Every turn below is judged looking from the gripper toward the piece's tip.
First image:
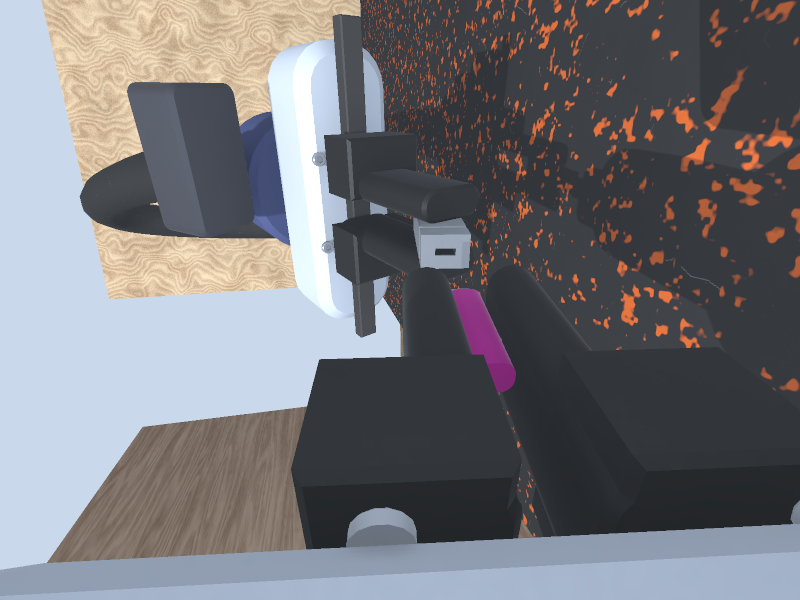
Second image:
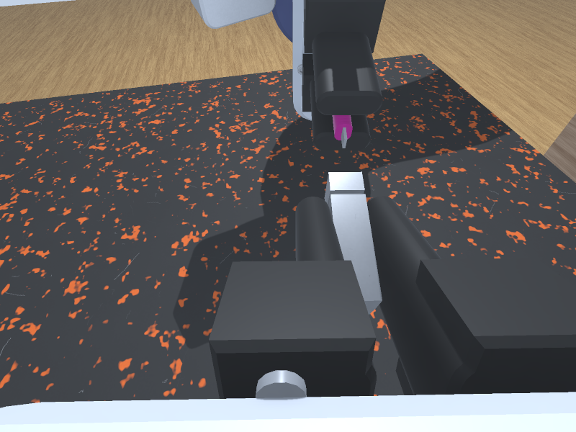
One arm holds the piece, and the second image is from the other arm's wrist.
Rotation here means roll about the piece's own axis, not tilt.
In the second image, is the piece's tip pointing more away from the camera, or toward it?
Toward
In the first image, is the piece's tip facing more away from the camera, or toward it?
Away
